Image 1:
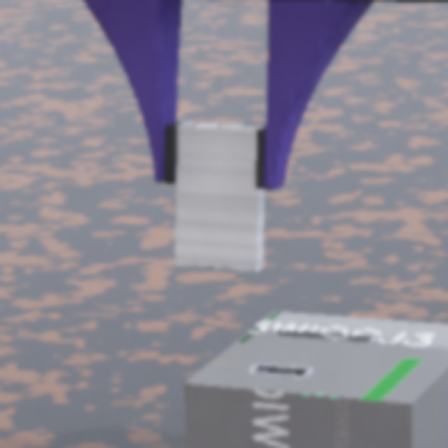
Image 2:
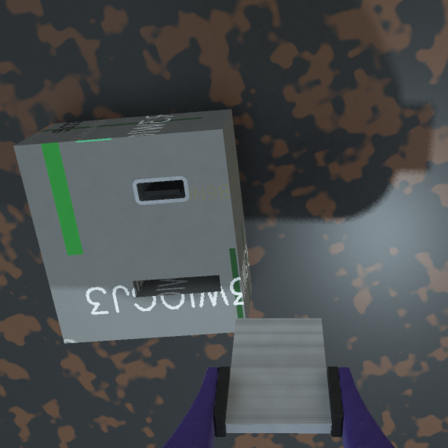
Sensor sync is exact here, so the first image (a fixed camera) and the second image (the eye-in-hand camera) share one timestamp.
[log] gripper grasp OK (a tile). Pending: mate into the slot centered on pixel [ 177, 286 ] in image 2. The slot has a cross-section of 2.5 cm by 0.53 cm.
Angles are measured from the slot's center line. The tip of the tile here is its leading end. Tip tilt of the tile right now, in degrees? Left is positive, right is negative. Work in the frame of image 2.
+2°
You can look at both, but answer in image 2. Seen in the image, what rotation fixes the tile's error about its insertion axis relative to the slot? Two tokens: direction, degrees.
anticlockwise 5
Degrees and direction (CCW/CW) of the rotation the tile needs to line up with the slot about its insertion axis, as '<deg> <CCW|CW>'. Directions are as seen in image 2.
5 CCW
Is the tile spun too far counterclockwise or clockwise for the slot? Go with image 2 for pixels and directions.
Clockwise
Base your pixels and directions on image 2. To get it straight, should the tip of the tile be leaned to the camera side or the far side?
Lean it 8° to the far side.
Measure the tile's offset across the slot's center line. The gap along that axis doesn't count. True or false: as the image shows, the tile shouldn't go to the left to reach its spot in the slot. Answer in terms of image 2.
False
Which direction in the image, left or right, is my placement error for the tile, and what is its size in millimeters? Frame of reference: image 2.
Right, 29.3 mm
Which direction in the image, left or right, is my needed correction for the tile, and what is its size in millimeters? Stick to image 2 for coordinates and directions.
Left, 29.3 mm
